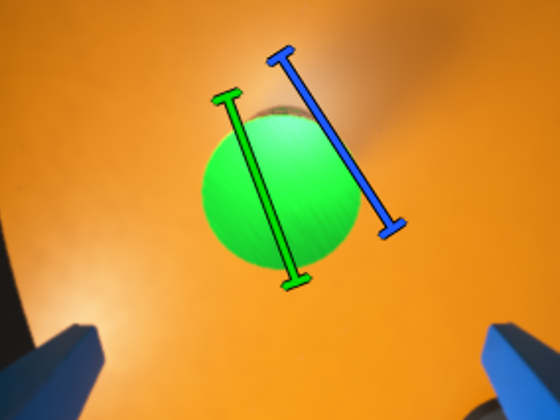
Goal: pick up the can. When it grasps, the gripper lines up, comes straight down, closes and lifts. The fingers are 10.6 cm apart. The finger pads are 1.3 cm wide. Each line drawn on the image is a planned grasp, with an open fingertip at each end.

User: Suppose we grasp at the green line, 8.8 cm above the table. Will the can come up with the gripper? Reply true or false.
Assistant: true
